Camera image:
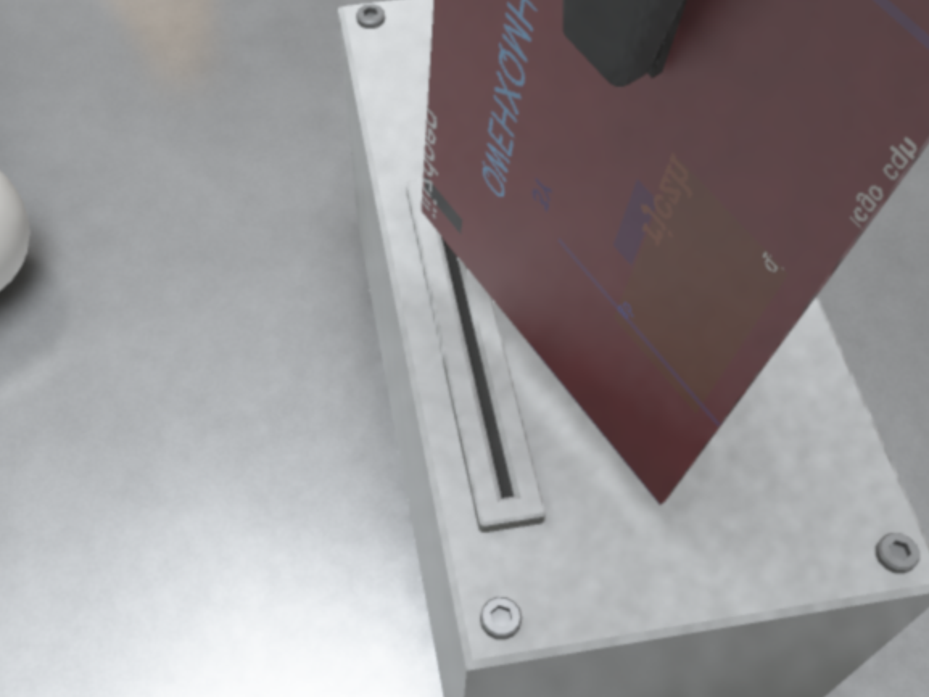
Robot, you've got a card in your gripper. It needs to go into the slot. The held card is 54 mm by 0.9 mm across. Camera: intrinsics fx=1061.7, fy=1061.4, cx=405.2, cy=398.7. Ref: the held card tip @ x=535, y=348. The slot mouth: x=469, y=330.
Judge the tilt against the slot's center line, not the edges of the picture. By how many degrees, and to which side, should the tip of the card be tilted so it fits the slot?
3° to the right
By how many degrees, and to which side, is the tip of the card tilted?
3° to the left
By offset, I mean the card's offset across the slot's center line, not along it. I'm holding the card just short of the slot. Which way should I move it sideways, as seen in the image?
Left.
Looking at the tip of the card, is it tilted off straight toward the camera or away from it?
Away
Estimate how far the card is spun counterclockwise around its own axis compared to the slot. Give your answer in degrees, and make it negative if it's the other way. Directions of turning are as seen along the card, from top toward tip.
25
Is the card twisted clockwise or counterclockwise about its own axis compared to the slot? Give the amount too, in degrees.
25 degrees counterclockwise
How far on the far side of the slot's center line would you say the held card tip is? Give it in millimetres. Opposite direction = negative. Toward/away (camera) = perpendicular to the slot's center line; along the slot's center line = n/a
-8.0
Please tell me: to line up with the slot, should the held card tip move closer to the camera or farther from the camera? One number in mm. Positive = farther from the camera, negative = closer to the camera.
8.0
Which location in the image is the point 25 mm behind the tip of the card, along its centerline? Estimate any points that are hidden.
x=564, y=247
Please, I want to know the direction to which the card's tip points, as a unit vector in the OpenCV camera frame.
[-0.02, 0.42, 0.91]
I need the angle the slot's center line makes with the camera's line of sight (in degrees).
35
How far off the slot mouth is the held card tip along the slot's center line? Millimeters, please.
8.8 mm
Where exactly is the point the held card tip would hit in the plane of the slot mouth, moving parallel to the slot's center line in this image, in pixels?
x=530, y=382
